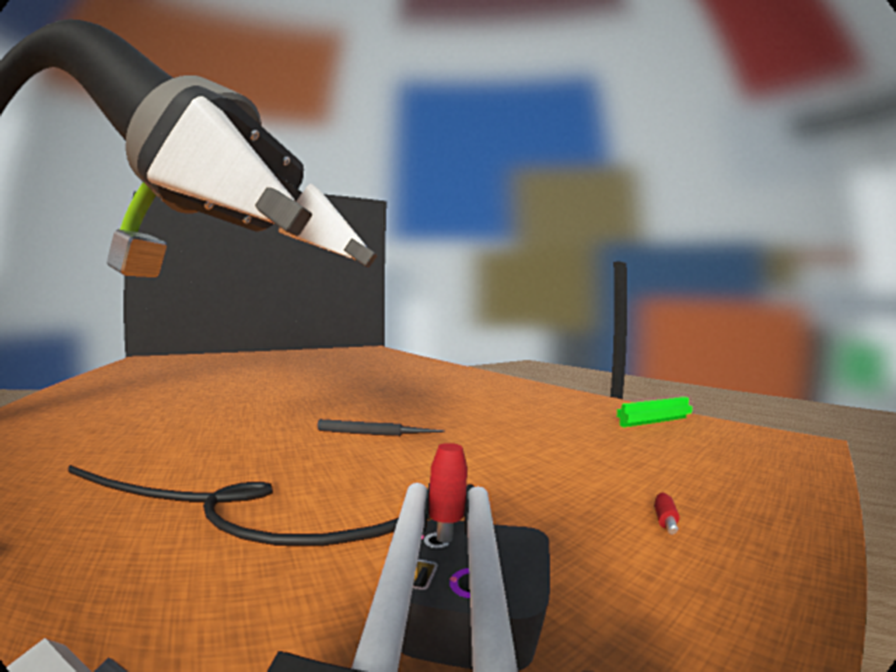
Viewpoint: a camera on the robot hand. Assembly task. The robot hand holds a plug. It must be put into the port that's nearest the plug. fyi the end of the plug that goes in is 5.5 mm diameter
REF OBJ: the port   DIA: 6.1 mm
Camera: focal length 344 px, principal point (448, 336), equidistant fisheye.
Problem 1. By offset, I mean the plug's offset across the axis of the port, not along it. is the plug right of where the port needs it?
yes
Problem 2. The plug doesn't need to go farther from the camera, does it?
Yes, it does.
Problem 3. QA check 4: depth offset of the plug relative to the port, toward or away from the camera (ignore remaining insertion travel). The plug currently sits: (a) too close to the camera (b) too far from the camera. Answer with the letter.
a
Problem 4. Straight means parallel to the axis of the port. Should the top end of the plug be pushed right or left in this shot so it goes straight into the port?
Left.
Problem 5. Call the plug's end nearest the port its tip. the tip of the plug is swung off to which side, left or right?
left
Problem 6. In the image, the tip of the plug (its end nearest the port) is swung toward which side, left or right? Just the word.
left
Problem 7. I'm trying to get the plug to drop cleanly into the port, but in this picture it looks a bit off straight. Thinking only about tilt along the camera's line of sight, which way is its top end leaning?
Away from the camera
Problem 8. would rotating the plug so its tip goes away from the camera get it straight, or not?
yes
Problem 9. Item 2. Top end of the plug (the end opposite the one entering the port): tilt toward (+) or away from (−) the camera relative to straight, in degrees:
-2°
